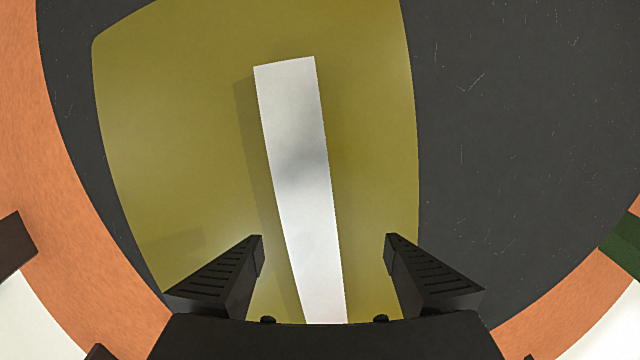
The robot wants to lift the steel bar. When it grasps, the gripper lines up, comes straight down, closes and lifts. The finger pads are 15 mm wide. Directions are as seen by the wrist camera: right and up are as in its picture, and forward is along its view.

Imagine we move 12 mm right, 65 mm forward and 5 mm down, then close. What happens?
A finger hits the steel bar on the way in.

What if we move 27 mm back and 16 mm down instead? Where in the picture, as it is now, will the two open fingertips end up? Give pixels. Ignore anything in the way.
[252, 296] and [396, 295]

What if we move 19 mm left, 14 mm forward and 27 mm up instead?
[236, 193] and [346, 192]

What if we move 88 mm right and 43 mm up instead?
[427, 165] and [511, 166]

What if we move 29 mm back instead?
[248, 264] and [400, 262]
